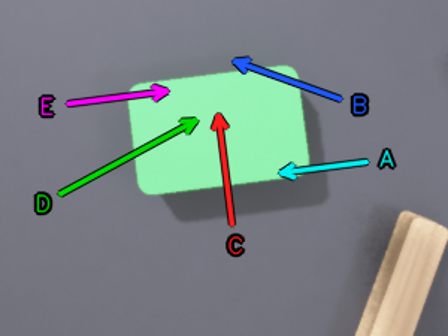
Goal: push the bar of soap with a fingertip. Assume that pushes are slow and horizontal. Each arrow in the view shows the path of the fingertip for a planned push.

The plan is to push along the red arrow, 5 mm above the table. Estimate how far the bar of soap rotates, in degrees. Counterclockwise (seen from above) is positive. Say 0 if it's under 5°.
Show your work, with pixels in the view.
The push goes from (232, 224) to (218, 115).
In the view, it goes mostly up.
The center of mass is at (219, 129).
The push's line passes through the center of mass.
Pushing up, through the center of mass, slides it with almost no turn.
Answer: 0
